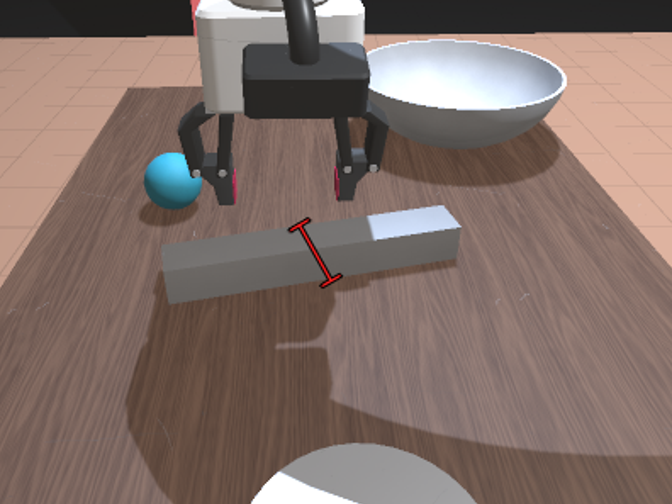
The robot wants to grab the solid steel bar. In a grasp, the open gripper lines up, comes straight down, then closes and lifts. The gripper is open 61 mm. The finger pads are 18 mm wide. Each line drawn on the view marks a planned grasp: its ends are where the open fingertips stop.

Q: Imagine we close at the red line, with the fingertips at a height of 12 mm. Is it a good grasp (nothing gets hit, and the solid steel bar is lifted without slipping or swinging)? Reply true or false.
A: true
